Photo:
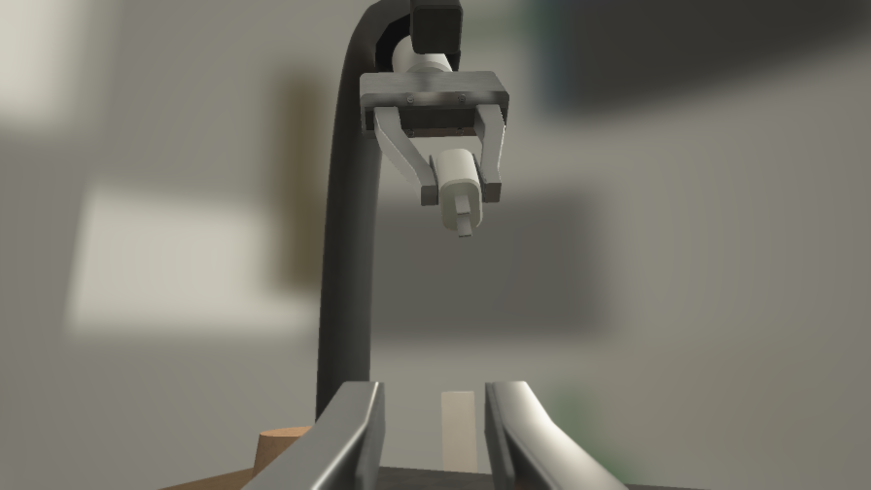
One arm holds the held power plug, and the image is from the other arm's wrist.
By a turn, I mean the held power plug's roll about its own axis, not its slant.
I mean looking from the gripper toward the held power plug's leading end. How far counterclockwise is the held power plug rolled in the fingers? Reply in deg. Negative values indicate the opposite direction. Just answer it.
-7
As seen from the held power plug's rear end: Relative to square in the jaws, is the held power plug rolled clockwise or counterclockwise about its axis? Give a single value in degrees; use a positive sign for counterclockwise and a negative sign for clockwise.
-7
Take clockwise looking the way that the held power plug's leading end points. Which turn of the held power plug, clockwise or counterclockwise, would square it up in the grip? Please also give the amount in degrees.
counterclockwise, 7°
